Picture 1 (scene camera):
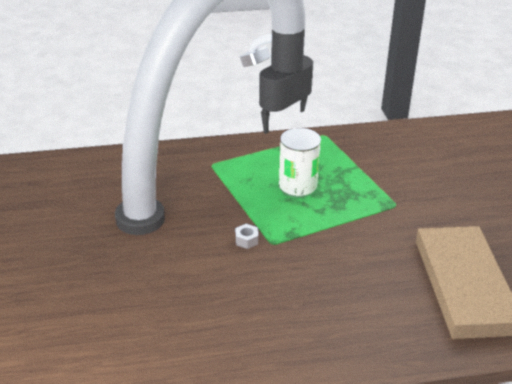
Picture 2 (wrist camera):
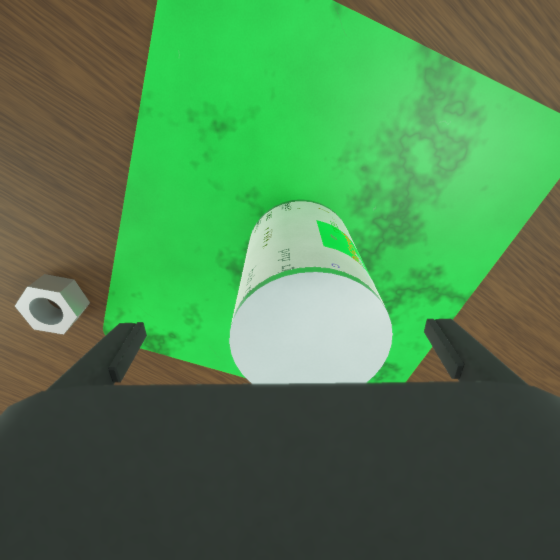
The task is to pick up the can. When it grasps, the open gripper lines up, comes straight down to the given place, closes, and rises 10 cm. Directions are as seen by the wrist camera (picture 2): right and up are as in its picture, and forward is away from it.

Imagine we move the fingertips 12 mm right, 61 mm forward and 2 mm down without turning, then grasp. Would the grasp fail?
No

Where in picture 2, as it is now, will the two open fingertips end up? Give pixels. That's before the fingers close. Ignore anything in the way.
(215, 316) and (398, 313)

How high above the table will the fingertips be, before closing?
86 mm
